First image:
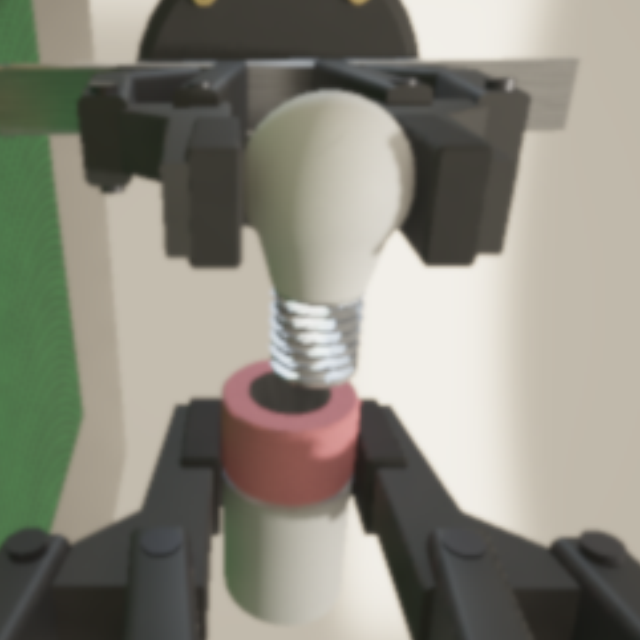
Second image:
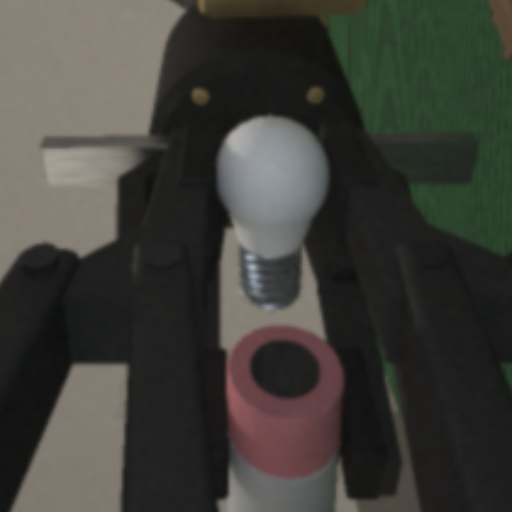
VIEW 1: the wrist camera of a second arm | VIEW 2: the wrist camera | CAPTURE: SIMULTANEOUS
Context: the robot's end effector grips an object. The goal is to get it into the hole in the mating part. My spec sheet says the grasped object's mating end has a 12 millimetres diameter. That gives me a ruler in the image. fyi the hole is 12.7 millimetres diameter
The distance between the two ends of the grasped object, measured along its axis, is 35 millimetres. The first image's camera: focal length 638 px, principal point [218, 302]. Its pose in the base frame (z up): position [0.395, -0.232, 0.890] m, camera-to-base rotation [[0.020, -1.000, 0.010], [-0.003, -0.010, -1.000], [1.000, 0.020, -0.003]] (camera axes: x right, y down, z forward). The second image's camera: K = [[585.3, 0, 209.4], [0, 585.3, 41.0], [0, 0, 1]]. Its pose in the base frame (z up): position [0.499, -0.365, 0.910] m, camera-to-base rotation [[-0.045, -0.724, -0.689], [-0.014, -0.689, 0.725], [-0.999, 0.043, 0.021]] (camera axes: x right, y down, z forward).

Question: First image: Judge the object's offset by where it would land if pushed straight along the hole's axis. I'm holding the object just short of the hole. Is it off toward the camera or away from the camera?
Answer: It's off toward the camera.
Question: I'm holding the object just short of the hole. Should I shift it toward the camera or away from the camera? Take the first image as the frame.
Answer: I should shift it away from the camera.
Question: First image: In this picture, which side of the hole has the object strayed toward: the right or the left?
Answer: It has strayed toward the right.
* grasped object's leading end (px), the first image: [314, 365]
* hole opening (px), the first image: [289, 391]
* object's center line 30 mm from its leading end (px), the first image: [327, 136]
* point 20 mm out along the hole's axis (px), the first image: [294, 269]
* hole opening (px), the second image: [284, 367]
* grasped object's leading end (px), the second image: [269, 289]
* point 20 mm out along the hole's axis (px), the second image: [287, 275]
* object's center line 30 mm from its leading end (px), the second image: [272, 147]
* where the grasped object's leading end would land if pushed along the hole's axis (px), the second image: [268, 330]
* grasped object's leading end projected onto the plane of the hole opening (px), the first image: [310, 425]
